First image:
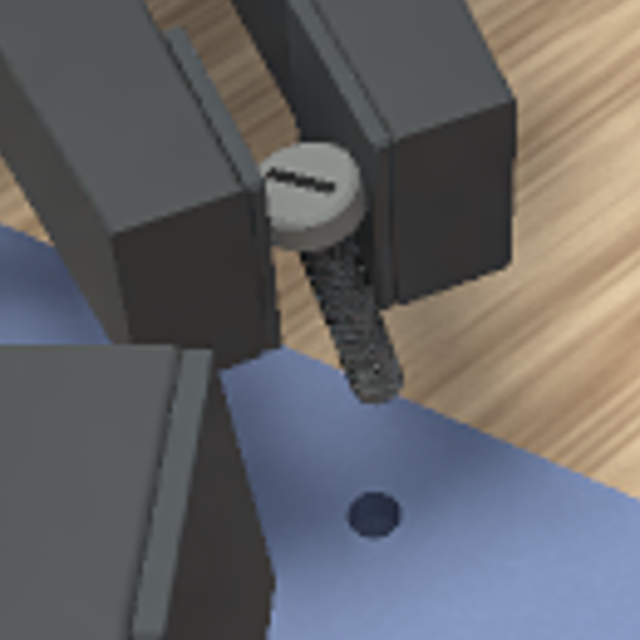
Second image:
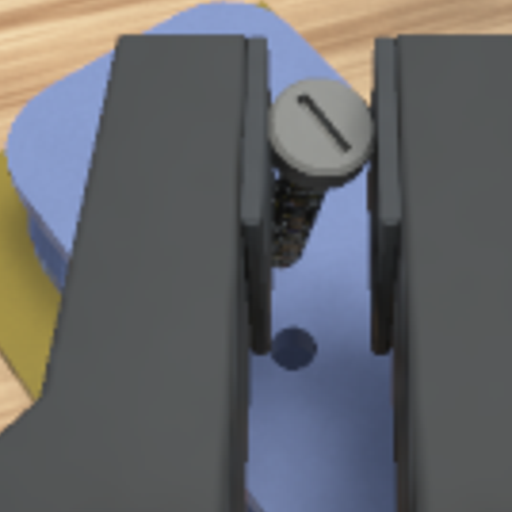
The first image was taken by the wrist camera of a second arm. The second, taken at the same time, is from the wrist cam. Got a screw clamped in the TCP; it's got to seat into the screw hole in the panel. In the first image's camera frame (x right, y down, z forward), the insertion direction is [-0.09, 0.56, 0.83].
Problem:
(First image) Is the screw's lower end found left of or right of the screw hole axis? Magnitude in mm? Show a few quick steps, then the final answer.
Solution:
Tip at (378, 384), screw hole at (374, 515)
Gap along the axis ≈ 18.2 mm
Pushed straight in, it lands at (384, 511)
Its miss has a component of 10.0 px right
Scale that way ≈ 12.58 px/mm
Offset = 10.0 / 12.58 = 0.8 mm
So: right, 0.8 mm
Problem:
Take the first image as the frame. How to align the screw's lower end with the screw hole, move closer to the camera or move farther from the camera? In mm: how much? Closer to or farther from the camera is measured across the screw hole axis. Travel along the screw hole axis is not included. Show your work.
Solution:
The first image: tip at (378, 384), screw hole at (374, 515)
The second image: tip at (279, 247), screw hole at (293, 348)
Let g be the gap along the axis, d the offset away from the first image's camera, and s the offset to the right in the first image
s ≈ 0.8 mm
In the first image it looks 9.5 mm out along the axis: 0.51 g + 0.86 d = 9.5
In the second image it looks 8.2 mm out along the axis: 0.44 g - 0.82 d + 0.36 s = 8.2
Solving: g = 18.3 mm, d = 0.2 mm
So: closer, 0.2 mm
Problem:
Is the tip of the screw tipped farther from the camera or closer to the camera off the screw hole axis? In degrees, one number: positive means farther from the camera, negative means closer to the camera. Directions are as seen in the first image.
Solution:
-4
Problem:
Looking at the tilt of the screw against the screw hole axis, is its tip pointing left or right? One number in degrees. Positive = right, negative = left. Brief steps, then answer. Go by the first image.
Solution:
Tip at (378, 384)
20 mm back along its center line: (309, 204)
If it were straight, that would be at (371, 214)
The difference has a component of 61.3 px left
At about 15.34 px/mm, that's 61.3 / 15.34 = 4.0 mm
Its tail end leans asin(4.0 / 20) = 12° that way, so its tip points right
So: +12
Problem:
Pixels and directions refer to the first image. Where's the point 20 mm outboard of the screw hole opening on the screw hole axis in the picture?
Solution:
(367, 374)
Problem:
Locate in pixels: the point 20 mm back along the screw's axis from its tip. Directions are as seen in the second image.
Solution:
(318, 138)
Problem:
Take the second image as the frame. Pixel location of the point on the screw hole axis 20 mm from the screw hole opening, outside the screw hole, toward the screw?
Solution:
(289, 236)
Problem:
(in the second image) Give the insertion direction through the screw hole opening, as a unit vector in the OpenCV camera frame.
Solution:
[0.00, 0.61, 0.79]
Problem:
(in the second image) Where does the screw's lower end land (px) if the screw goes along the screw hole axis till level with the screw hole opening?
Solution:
(284, 348)
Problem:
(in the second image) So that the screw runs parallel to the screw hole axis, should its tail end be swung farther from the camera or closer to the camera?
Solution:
farther
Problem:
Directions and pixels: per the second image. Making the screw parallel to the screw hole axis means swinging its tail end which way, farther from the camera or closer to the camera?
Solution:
farther
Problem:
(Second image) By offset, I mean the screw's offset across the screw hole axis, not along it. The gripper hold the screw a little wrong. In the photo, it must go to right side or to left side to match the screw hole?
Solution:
Right side
